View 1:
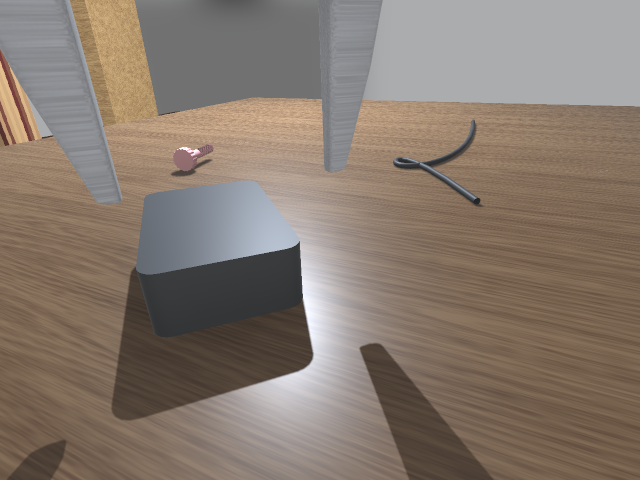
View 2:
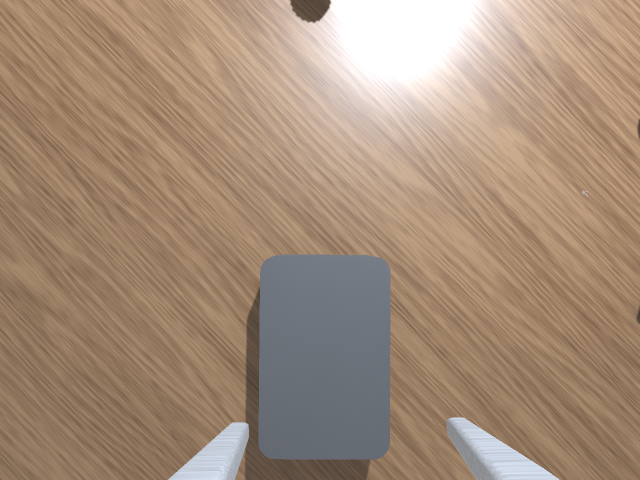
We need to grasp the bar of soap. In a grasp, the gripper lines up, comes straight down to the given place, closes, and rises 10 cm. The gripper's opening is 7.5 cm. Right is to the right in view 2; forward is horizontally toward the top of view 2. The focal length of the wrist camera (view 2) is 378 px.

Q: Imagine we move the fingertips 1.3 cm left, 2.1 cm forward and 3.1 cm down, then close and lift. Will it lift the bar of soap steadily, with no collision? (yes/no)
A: yes
